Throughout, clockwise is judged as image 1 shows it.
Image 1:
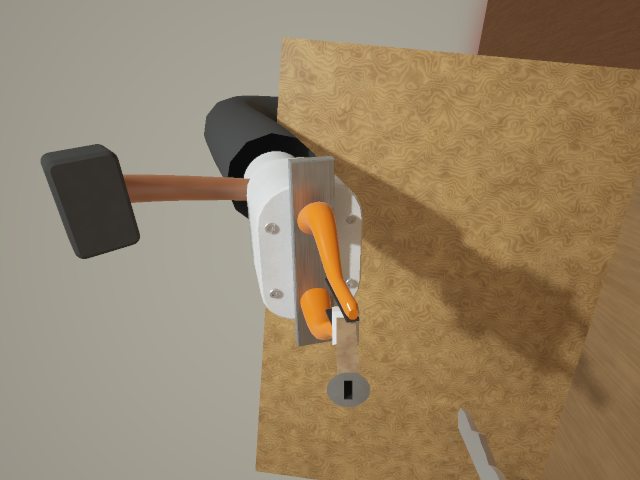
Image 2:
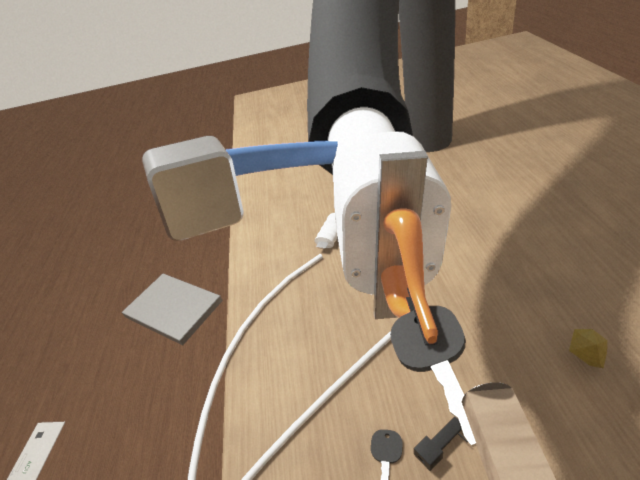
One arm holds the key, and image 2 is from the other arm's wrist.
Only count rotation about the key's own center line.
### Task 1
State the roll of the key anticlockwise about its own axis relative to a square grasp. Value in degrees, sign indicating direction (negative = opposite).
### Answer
-19
